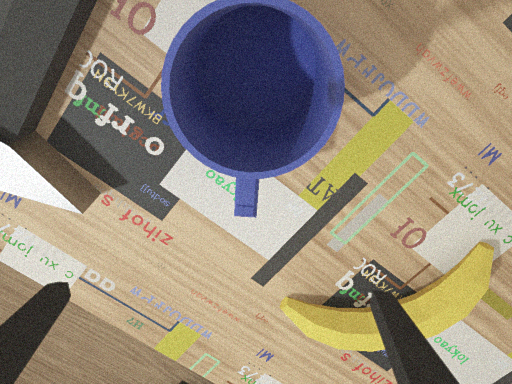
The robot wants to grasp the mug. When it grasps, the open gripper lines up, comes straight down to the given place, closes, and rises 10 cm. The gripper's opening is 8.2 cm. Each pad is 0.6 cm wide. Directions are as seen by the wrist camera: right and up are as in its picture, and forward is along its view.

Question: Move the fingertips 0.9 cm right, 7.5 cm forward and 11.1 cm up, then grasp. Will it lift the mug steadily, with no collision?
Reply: No

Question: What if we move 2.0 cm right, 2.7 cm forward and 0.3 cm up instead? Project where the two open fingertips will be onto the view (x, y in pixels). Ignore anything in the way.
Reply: [165, 261] and [406, 268]

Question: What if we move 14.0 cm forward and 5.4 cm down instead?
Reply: [174, 320] and [306, 323]
